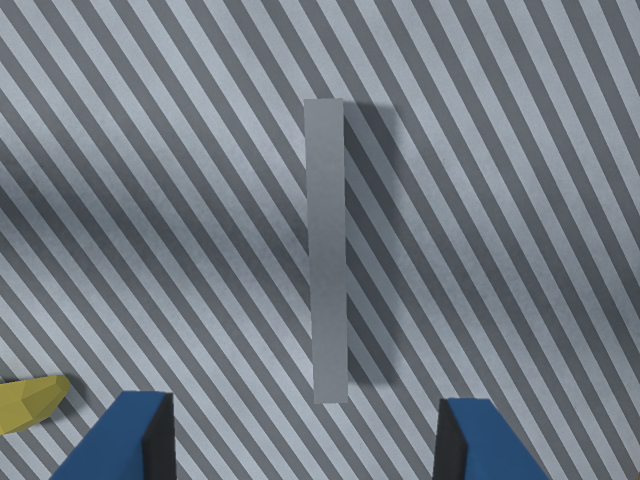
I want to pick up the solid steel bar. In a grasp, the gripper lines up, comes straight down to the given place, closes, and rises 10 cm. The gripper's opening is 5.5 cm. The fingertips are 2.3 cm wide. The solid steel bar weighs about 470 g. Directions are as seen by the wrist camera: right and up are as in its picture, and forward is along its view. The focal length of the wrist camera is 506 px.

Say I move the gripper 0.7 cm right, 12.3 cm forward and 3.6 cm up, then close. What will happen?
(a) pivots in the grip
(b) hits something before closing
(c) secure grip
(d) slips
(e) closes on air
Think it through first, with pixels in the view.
Open fingertips: (267, 253) and (388, 256)
Their height above the table: 2.1 cm
Way in: clear.
The fingers overlap it by 0.5 cm from their tips.
Width at the pads: 1.7 cm
Once gripped, the pads press on it head-on.
Weight: about 470 g
Center of mass: (326, 254), 0.2 cm horizontally from the middle of where it's gripped
The pads can hold that.
Answer: c

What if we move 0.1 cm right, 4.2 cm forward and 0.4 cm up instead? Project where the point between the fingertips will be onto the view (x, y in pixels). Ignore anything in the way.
(314, 372)

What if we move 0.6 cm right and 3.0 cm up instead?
(334, 302)
